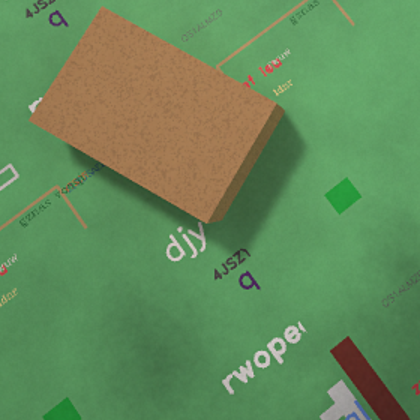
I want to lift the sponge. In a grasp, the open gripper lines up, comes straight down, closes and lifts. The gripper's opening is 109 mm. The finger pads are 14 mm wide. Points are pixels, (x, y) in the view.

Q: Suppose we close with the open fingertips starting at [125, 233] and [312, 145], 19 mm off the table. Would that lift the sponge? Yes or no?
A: No
